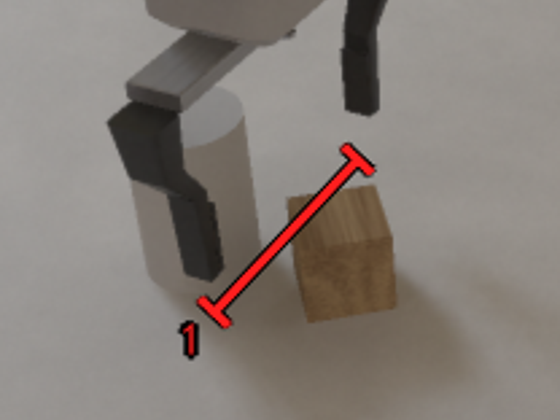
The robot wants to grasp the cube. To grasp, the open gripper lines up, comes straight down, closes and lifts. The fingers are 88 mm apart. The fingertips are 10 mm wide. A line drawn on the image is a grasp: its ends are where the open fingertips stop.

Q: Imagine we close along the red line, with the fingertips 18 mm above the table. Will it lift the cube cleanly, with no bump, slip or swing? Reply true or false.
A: false
